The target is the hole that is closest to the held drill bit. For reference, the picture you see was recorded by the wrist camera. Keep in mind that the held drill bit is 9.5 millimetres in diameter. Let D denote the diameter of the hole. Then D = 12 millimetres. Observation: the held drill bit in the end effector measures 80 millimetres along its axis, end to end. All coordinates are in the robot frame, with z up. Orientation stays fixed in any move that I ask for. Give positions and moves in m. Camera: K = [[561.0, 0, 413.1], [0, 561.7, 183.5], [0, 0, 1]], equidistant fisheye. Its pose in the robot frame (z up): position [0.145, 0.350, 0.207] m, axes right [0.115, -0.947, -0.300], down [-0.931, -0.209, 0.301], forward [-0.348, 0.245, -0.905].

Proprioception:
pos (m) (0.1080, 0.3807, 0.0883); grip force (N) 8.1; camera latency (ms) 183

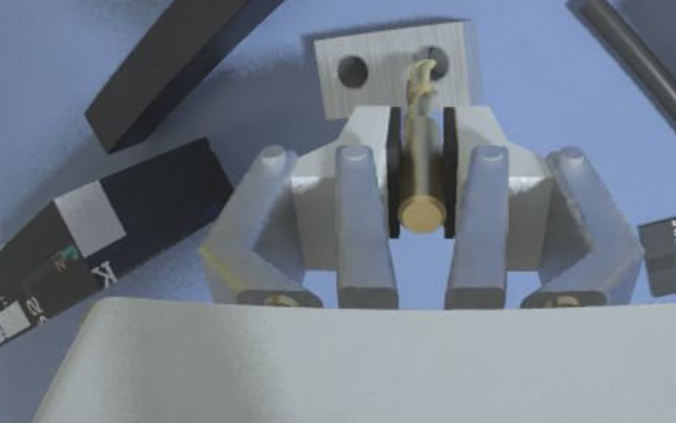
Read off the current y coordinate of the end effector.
0.3807 m
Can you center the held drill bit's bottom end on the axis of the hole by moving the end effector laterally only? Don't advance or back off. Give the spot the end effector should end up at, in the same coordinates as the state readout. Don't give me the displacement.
(0.1075, 0.3817, 0.0883)
